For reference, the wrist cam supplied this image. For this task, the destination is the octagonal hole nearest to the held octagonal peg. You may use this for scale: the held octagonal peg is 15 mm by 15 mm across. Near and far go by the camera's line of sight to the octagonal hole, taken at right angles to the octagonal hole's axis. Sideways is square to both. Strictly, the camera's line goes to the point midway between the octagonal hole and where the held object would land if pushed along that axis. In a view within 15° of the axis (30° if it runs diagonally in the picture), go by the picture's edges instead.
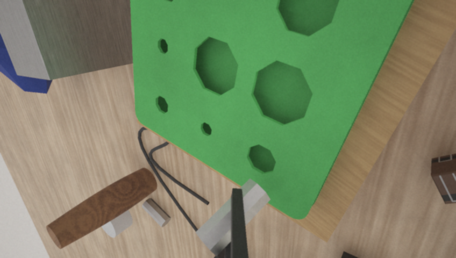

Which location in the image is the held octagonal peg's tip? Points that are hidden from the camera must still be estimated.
(259, 189)
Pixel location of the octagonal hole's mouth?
(260, 159)
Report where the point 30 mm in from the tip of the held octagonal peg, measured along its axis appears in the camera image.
(218, 231)
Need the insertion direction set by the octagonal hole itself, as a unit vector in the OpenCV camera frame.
[0.58, -0.37, 0.72]
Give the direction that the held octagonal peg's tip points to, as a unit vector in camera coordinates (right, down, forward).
[0.72, -0.65, 0.25]
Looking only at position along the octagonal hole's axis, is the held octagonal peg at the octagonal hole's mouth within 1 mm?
No
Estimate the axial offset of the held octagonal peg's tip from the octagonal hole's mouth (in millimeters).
11.3 mm
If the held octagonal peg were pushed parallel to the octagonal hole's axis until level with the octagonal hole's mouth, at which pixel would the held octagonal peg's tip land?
(269, 179)
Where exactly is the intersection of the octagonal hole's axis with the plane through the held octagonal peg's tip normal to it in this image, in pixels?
(250, 169)
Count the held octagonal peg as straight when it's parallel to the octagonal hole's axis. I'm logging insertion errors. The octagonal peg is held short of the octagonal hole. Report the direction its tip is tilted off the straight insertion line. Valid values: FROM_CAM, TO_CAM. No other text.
TO_CAM
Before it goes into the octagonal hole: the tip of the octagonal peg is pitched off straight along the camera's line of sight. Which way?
Toward the lens
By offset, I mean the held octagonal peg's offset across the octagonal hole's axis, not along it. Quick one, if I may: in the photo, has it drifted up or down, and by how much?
Down, 10.8 mm
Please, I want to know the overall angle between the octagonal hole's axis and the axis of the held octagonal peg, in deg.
33°
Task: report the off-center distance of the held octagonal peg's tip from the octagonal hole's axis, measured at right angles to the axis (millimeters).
12.3 mm
